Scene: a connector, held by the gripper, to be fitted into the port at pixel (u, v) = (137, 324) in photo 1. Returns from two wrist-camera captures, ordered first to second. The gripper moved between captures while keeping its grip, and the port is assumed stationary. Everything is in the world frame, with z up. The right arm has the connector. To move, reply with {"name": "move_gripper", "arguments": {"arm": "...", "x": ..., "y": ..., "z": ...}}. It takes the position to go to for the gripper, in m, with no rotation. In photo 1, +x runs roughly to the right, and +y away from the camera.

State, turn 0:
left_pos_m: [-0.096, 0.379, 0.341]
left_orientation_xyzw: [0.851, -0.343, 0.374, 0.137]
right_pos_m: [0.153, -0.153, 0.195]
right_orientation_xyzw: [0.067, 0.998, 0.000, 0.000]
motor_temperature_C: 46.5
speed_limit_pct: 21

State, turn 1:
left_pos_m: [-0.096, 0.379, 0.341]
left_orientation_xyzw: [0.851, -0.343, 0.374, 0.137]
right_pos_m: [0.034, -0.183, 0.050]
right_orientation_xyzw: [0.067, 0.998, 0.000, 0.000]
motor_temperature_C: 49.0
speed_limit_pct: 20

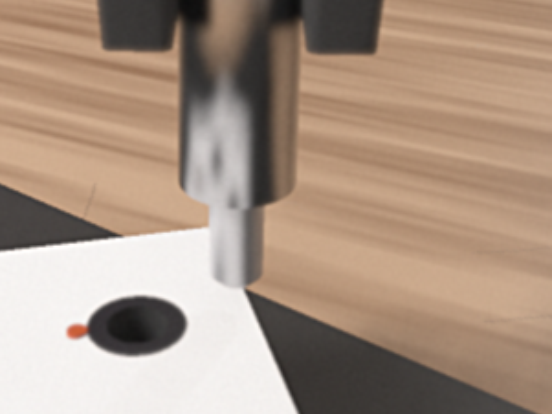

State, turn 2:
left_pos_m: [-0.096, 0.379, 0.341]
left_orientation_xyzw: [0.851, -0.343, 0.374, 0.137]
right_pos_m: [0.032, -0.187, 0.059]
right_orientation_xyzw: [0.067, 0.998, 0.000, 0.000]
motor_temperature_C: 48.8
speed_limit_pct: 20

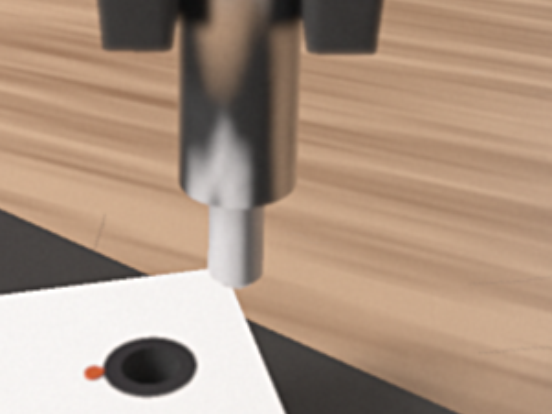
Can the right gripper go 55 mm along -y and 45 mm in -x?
{"name": "move_gripper", "arguments": {"arm": "right", "x": -0.013, "y": -0.242, "z": 0.059}}
